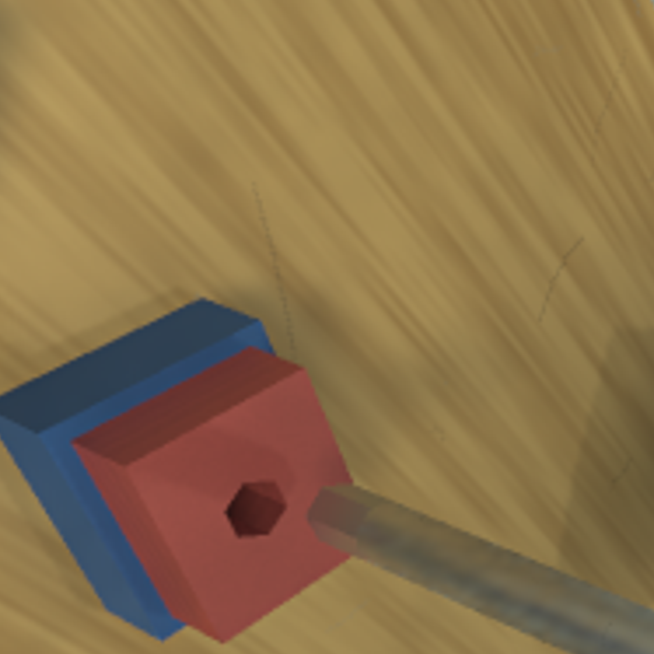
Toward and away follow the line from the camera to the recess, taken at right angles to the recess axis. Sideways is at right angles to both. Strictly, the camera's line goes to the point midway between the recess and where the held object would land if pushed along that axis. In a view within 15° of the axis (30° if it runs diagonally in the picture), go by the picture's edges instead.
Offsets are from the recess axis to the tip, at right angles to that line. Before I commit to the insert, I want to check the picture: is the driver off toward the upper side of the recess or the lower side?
It's off toward the upper side in the picture.
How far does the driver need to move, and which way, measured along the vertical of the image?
3.8 mm toward the bottom
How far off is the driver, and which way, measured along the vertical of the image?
3.8 mm toward the top
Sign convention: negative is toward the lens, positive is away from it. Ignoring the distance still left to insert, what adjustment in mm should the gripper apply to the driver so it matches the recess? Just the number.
-2.1
